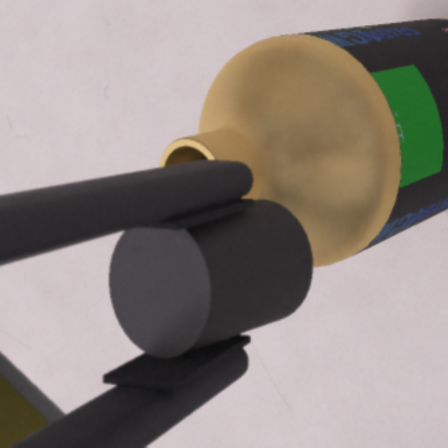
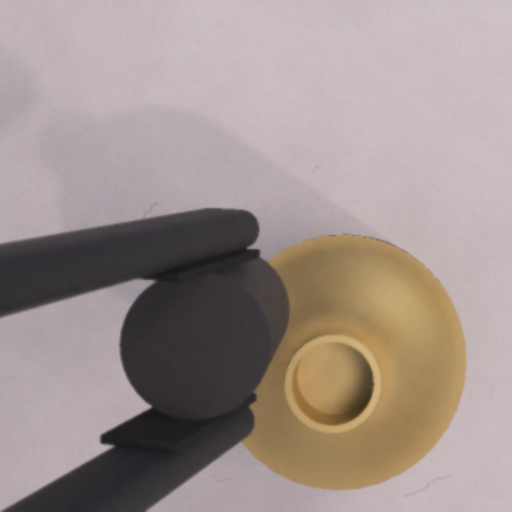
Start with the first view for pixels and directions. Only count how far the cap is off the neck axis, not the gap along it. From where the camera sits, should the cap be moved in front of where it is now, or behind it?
behind

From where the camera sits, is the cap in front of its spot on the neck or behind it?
in front

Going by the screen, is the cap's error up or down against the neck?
The error is down on the screen.

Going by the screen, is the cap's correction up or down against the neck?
The correction is up on the screen.

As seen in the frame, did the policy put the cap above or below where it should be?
Below

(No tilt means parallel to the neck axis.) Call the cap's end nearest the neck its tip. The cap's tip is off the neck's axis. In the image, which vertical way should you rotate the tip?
Up

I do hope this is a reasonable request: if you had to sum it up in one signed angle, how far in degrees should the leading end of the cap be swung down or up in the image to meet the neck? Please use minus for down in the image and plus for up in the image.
+6°

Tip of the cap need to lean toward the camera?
Yes

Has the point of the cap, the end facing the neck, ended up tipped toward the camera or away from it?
Away from it

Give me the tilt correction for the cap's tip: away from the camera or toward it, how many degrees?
Toward the camera, 3°
